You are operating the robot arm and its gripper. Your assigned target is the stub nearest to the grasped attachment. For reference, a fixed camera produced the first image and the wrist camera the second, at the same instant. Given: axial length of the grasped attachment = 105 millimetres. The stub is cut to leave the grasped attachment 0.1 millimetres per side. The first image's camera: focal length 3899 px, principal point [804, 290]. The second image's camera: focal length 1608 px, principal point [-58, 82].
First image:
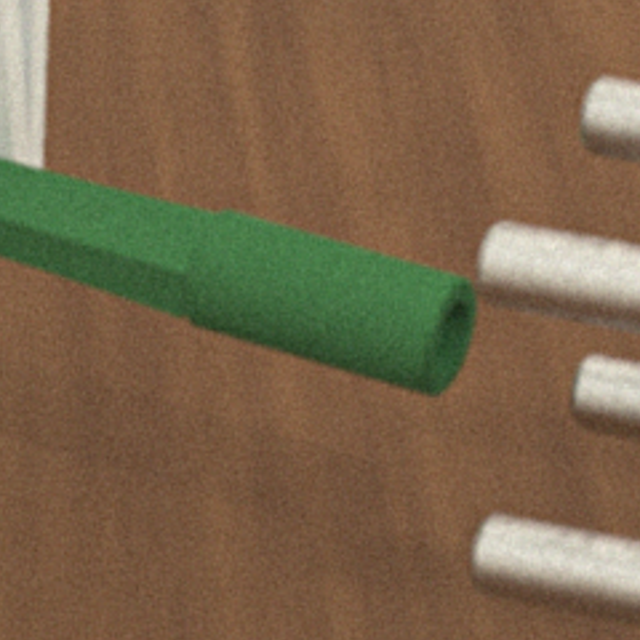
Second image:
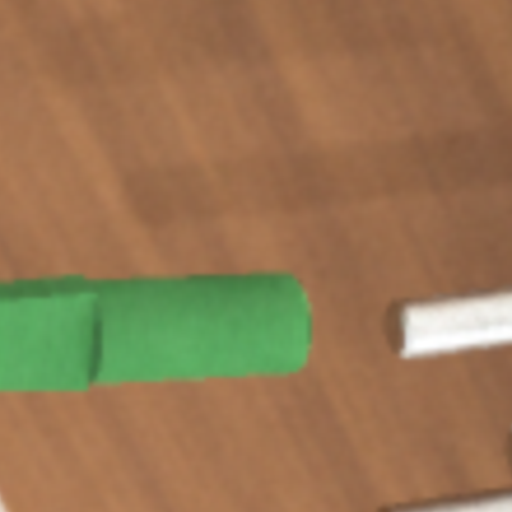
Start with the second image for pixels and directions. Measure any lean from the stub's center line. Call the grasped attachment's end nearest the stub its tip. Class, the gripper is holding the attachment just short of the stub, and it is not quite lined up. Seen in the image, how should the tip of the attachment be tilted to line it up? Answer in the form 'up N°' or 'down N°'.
up 4°
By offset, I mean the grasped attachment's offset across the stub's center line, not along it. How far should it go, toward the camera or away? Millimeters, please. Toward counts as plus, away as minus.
-2.3 mm
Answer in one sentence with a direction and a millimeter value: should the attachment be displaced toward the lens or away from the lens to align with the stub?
It should be displaced 2.3 mm away from the lens.
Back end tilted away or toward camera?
toward
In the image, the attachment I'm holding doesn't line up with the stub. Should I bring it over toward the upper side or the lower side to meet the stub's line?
lower
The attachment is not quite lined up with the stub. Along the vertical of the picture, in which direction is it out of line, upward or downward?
Upward
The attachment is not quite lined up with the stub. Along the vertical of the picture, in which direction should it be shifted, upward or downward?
Downward
